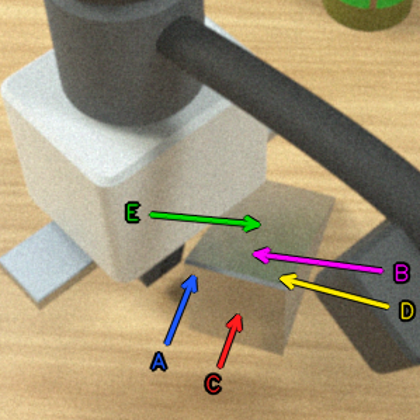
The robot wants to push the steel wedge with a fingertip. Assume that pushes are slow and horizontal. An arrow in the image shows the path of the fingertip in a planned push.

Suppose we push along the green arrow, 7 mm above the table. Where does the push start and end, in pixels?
From [151, 214] to [257, 224]

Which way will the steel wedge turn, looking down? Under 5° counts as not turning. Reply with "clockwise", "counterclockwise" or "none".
clockwise
